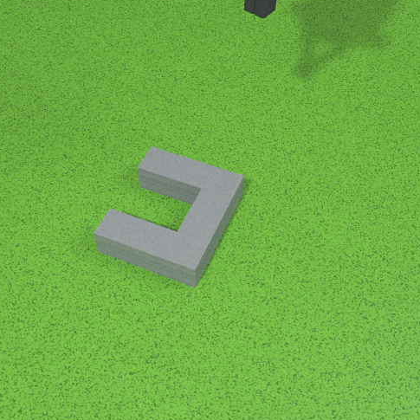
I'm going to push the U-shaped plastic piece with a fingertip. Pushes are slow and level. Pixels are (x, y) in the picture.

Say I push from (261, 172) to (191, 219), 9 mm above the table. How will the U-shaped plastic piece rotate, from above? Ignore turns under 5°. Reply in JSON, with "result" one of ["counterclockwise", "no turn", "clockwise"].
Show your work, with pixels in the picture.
In the picture, it goes mostly left.
The center of mass is at (179, 215).
The push's line passes below the center of mass.
Pushing left, below the center of mass, turns it clockwise.
Answer: {"result": "clockwise"}
